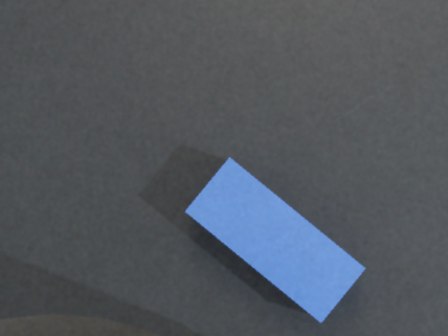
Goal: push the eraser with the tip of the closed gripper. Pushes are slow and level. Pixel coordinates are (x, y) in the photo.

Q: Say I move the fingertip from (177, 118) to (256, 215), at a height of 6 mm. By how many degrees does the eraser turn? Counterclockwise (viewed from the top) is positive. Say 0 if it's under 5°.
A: 0
